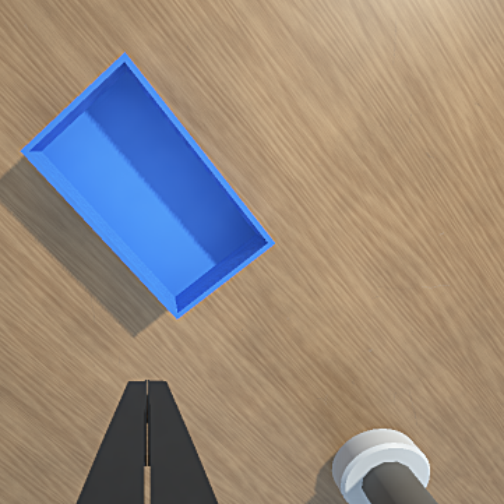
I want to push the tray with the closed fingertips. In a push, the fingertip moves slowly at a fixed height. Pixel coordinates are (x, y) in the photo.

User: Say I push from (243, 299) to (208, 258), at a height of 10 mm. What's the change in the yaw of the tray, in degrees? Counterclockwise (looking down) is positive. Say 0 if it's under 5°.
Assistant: 0
